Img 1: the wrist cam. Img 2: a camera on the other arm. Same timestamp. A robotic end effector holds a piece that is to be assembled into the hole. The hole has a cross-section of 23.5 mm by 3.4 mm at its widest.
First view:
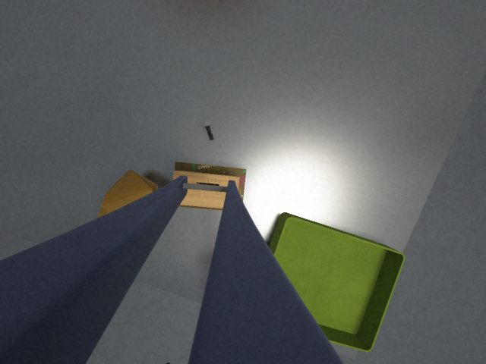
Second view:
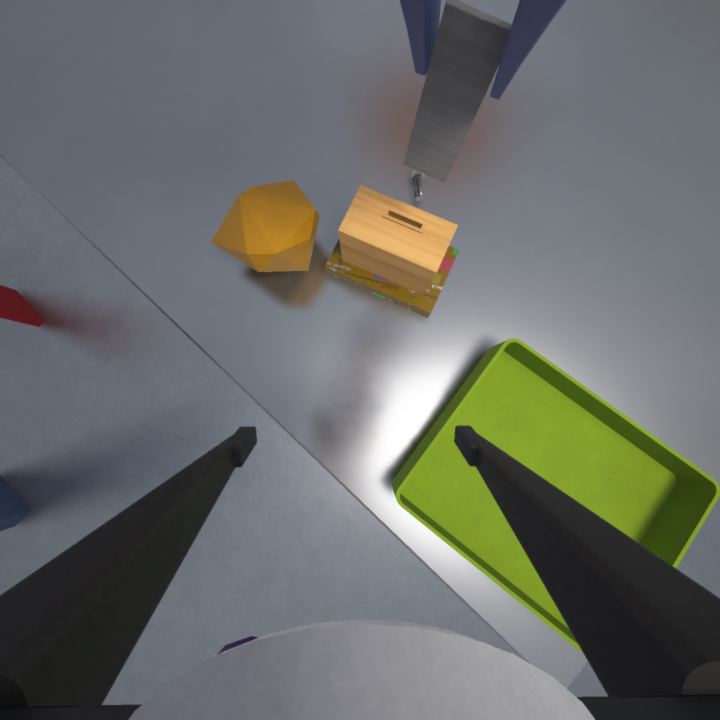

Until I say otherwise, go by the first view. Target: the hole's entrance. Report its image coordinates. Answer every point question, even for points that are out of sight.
(207, 184)

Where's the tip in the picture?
(208, 186)

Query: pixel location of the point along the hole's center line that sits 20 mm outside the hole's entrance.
(205, 186)

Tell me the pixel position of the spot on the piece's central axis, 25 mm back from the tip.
(207, 186)

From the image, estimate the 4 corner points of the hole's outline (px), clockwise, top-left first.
(196, 182), (219, 184), (218, 187), (196, 185)

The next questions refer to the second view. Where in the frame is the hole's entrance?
(404, 219)

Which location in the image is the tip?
(424, 171)

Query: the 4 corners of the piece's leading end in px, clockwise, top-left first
(405, 160), (446, 178), (444, 183), (403, 164)

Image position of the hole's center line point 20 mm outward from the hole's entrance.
(409, 199)

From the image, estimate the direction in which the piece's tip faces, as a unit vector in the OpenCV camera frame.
[-0.07, 0.18, 0.98]

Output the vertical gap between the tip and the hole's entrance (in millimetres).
43 mm

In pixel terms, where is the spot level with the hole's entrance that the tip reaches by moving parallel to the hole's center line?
(412, 219)

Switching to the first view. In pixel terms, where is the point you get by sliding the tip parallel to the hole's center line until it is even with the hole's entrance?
(212, 183)

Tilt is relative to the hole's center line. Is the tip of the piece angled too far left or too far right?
Too far left

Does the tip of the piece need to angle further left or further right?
Further right

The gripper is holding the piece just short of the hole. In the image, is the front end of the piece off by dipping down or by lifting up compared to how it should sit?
down

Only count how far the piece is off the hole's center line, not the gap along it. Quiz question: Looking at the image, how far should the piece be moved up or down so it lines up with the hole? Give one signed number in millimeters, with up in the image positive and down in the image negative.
-1 mm

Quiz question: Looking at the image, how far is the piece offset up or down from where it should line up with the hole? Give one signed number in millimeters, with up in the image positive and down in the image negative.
+1 mm

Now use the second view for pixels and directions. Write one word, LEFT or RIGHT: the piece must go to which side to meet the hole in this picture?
LEFT

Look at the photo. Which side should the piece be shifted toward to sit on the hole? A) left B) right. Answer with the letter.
A
